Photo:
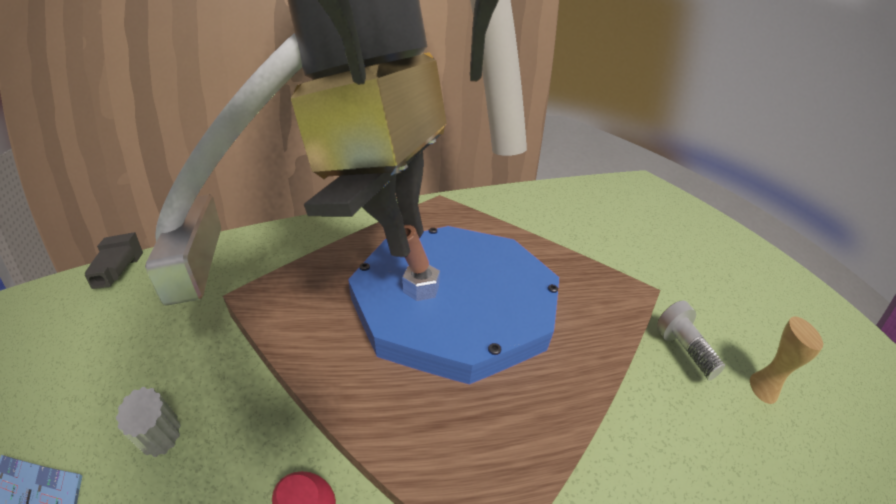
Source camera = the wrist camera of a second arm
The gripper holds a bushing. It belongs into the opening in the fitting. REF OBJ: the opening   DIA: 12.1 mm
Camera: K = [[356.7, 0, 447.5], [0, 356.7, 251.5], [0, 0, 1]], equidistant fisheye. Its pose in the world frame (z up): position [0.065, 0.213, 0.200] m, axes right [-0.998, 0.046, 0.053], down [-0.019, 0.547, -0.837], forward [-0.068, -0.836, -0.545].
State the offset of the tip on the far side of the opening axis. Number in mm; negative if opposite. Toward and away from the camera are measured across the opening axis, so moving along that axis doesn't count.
3.0

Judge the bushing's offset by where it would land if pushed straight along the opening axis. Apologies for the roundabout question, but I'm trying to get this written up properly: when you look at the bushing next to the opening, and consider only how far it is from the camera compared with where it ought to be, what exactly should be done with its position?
Move it closer to the camera

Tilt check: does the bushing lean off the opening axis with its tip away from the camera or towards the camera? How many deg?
Away, 16.1 deg

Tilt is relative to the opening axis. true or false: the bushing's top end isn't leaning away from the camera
true

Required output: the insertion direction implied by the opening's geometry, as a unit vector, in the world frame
[0.00, 0.00, -1.00]

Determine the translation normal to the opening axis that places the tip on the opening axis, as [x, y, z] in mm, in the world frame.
[-1.2, 3.0, 0.0]

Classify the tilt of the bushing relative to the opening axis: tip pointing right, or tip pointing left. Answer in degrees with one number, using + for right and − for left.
16.3

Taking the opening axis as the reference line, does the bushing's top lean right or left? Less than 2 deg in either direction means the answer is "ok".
Left

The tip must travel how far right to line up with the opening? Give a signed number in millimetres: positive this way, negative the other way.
1.2

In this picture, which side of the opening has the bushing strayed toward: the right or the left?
It has strayed toward the left.

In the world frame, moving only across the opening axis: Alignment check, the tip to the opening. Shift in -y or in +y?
+y

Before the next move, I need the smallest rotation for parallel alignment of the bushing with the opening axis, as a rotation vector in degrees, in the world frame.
[16, -16, 0]
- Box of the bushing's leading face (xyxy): [409, 257, 429, 273]
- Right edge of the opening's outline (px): [432, 273]
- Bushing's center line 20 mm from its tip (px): [409, 242]
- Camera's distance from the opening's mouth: 20.3 cm
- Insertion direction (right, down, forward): [-0.05, 0.84, 0.54]
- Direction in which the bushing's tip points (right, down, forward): [0.22, 0.63, 0.75]
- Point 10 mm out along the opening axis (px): [421, 258]
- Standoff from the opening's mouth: 3.6 mm
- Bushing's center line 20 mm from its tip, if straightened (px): [419, 234]
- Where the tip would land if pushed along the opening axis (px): [419, 270]
